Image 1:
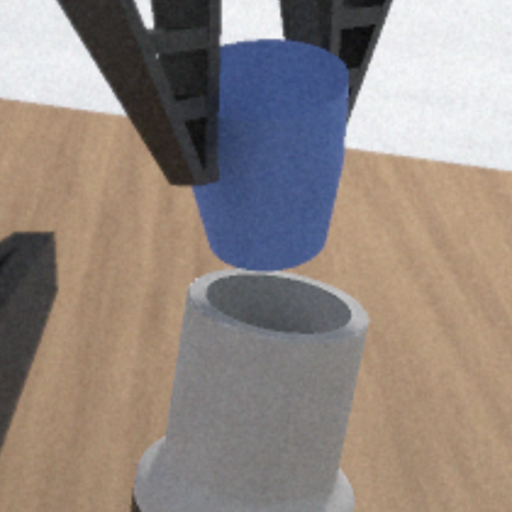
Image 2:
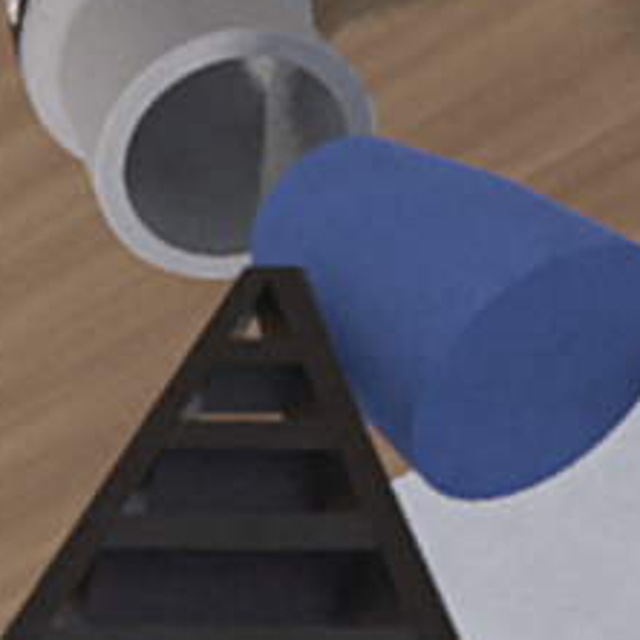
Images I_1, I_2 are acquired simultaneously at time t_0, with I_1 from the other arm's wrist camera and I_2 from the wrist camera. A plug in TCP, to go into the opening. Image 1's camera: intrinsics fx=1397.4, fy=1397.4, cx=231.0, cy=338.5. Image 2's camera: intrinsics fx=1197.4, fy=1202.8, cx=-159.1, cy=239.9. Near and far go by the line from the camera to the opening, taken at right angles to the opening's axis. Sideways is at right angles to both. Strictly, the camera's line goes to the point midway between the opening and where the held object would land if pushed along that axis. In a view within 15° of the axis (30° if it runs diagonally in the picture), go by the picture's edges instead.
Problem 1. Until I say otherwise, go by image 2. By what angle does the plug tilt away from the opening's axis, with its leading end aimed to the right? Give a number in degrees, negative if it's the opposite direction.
-14
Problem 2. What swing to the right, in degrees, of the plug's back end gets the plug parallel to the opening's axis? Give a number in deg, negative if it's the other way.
-14
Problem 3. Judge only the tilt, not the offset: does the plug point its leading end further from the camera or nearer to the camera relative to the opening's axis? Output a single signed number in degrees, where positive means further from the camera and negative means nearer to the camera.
-12
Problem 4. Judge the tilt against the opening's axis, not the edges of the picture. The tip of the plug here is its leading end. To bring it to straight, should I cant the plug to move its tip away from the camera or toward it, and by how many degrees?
Tip away from the camera, 12°
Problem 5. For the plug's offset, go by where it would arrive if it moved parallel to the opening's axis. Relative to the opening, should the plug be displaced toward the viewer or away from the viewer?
Toward the viewer
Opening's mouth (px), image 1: x=278, y=302
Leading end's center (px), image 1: x=267, y=237
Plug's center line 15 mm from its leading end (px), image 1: x=263, y=143
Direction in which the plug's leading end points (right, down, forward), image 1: [0.05, 0.79, 0.61]
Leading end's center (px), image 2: x=331, y=219
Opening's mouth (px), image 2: x=234, y=161
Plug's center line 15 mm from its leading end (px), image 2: x=451, y=309
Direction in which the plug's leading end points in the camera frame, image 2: [-0.29, -0.48, 0.83]
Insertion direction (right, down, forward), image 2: [0.02, -0.49, 0.87]
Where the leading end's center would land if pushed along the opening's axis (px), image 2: x=292, y=164
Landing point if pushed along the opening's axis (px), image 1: x=254, y=310
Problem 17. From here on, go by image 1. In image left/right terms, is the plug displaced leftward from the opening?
Yes
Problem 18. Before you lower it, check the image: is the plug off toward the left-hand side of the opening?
Yes
